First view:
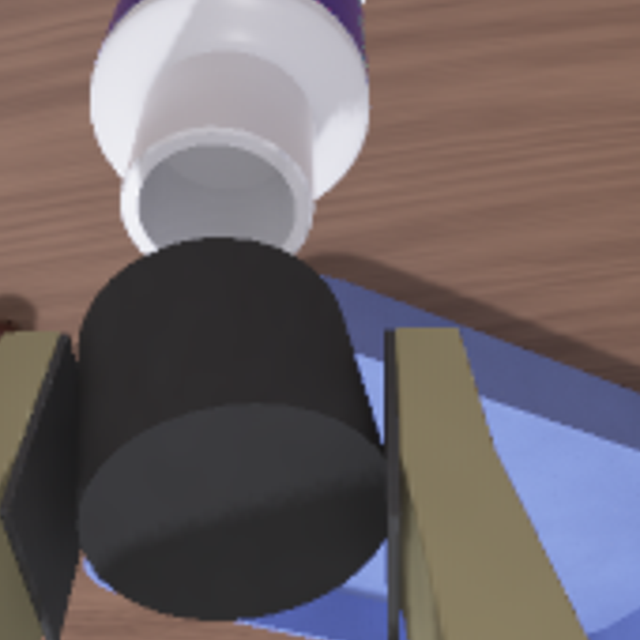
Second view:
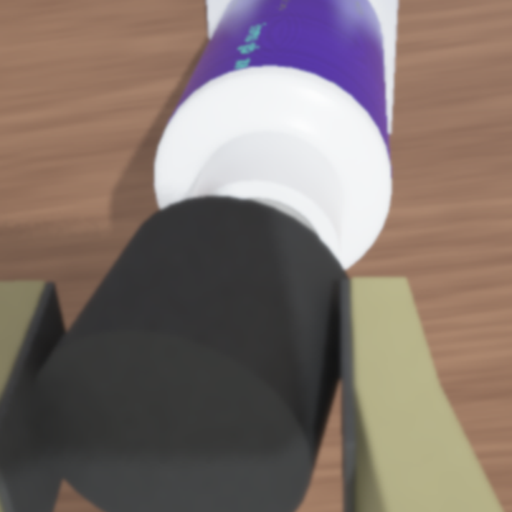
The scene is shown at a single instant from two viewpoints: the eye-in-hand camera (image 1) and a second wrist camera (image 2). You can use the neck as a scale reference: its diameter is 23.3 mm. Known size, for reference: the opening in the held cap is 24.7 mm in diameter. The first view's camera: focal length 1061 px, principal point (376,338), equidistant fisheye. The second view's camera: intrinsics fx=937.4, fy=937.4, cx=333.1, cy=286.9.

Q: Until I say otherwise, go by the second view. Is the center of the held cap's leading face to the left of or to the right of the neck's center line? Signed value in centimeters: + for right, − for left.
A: -0.1

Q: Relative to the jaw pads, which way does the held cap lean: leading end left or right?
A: Right

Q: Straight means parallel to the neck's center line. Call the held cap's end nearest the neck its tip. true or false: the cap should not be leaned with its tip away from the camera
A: false

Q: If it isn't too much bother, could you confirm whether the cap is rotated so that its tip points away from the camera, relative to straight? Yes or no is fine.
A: No

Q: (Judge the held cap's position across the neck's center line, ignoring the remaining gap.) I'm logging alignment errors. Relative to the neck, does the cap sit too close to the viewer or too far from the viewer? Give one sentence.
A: It sits too close to the viewer.

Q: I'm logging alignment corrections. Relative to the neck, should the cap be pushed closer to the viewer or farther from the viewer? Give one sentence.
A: It should be pushed farther from the viewer.

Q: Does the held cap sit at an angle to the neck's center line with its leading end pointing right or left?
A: Right
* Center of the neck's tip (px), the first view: (216,211)
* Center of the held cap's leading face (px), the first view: (212,349)
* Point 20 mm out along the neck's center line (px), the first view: (203,325)
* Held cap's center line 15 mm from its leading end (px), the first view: (226,444)
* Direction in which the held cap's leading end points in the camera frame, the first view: [-0.21, -0.62, 0.76]
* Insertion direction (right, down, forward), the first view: [-0.05, -0.69, 0.72]
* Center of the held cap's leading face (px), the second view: (238,298)
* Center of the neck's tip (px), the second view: (258,257)
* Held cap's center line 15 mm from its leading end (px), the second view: (200,378)
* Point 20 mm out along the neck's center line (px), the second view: (242,336)
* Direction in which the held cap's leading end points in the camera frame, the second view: [0.19, -0.57, 0.80]
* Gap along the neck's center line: 1.9 cm
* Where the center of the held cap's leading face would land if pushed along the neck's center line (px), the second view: (254,227)
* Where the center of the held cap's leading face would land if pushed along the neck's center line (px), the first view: (222,242)

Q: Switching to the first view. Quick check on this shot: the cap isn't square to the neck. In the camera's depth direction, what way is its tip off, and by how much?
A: Away from the camera, 6°

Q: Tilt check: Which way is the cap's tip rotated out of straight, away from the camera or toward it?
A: The tip is rotated 6° away from the camera.
